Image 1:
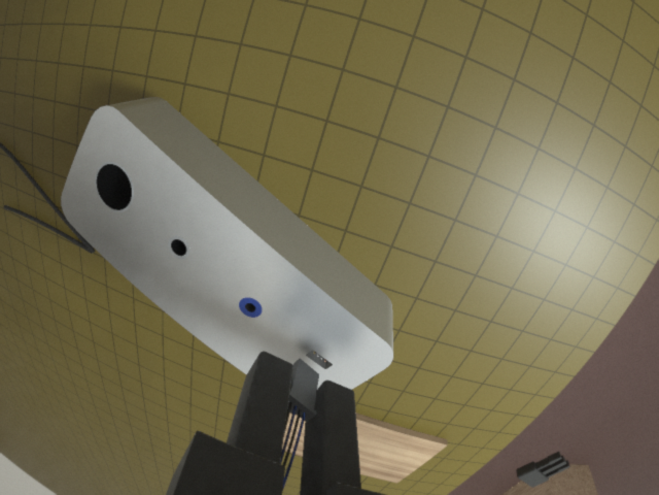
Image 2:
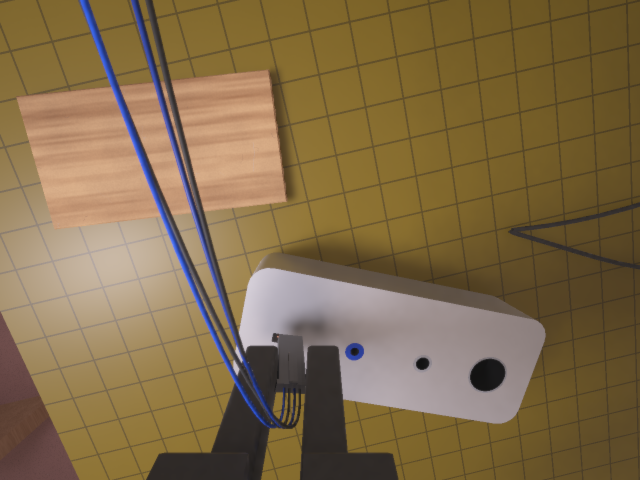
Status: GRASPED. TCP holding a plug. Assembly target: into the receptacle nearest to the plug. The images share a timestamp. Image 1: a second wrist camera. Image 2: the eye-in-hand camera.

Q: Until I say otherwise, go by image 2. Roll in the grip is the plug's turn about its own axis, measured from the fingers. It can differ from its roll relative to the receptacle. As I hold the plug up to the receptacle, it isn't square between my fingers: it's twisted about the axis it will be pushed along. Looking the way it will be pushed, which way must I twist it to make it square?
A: Counterclockwise
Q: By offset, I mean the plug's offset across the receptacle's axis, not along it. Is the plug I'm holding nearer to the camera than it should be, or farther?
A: It's nearer than it should be.
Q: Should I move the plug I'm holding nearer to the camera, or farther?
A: I should move it farther.
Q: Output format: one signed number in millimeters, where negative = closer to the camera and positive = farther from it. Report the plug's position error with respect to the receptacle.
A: -3.7
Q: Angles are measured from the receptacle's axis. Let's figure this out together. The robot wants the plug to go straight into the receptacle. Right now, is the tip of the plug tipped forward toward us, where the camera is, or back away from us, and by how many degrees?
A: Forward toward us, 15 degrees.
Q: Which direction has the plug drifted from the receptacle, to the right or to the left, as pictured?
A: It has drifted to the right.
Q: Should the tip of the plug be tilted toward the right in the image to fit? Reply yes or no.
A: yes
